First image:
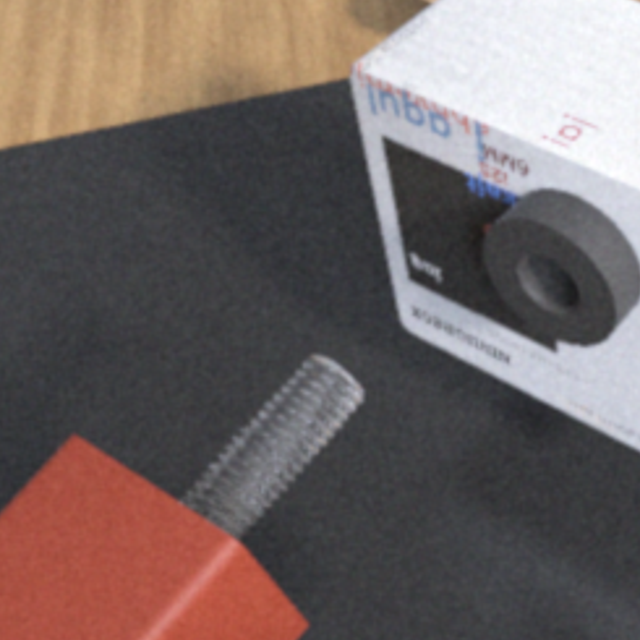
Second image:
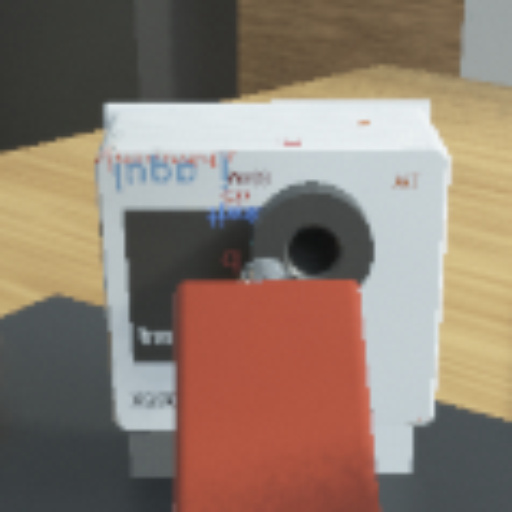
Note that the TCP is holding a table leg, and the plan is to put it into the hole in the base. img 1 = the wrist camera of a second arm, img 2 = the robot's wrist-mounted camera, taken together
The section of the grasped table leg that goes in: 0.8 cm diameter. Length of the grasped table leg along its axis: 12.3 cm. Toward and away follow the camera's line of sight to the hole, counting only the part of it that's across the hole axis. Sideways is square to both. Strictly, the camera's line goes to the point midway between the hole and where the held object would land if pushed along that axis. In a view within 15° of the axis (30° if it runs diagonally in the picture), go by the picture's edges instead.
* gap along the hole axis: 29.9 mm

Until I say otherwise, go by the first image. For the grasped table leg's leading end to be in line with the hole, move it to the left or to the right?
right
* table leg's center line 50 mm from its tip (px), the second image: [273, 482]
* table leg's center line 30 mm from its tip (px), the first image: [148, 588]
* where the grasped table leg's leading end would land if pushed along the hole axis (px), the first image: [491, 226]
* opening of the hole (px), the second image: [312, 253]
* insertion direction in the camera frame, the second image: [-0.04, -0.48, 0.87]
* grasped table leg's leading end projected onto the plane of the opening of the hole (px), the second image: [261, 220]
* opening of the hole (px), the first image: [548, 285]

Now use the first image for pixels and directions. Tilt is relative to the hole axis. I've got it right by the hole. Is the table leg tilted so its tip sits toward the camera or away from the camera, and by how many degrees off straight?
Tip toward the camera, 6°

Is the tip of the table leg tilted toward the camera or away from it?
toward
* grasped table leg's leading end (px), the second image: [265, 281]
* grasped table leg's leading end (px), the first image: [337, 377]

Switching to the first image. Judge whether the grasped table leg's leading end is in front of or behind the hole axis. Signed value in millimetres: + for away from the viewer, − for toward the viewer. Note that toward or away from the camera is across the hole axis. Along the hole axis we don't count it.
-0.4
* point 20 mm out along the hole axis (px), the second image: [320, 295]

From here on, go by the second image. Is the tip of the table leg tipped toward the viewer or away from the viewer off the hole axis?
toward

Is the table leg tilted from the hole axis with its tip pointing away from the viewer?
no
